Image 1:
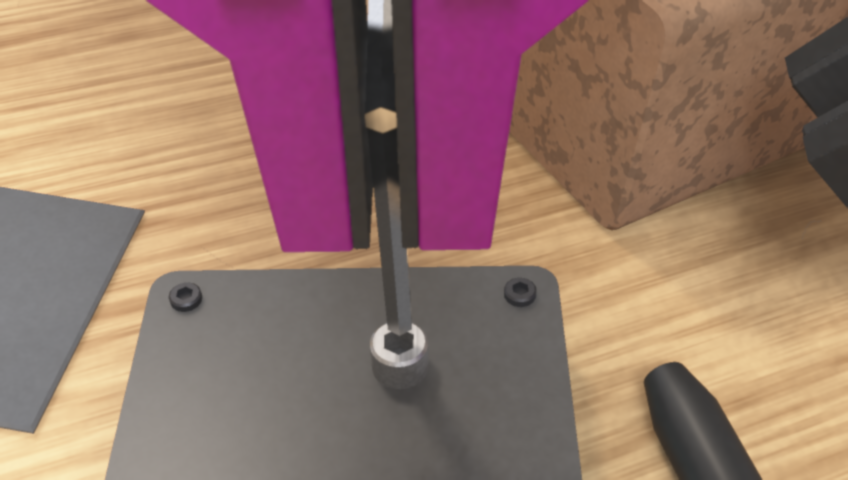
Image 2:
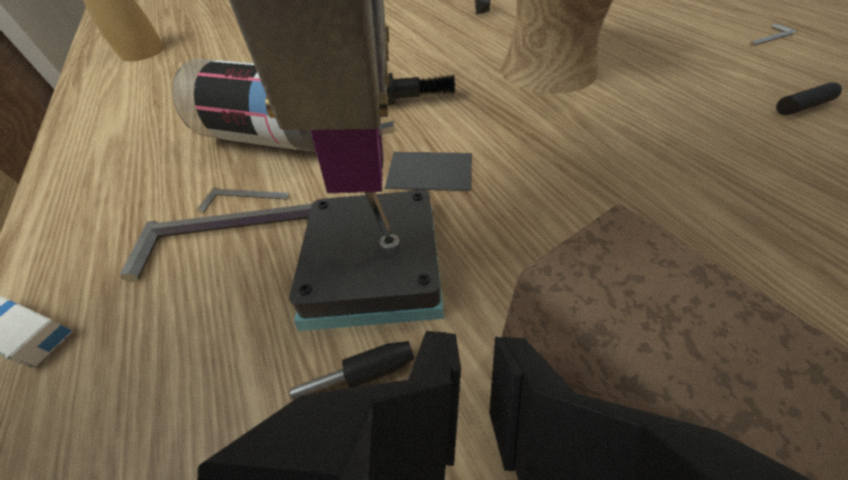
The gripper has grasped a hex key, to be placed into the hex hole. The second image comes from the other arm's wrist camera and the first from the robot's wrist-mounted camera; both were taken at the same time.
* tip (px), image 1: x=399, y=324
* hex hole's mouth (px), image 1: x=398, y=341
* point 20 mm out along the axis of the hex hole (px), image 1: x=392, y=231
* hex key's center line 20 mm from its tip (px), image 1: x=392, y=232
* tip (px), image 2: x=387, y=234
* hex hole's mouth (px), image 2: x=389, y=240
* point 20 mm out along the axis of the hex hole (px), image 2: x=381, y=198
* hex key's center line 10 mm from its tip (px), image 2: x=379, y=214
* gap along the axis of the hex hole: 3.5 mm
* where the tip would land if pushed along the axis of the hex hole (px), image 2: x=389, y=240
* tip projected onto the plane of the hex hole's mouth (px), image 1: x=400, y=341
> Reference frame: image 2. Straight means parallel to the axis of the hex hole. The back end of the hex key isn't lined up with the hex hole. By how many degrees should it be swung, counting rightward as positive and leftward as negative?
+9.1°
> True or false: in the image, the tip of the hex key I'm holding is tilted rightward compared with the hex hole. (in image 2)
True
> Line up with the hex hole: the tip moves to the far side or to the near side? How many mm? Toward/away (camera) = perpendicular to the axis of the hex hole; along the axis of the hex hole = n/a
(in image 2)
far side, 0.3 mm
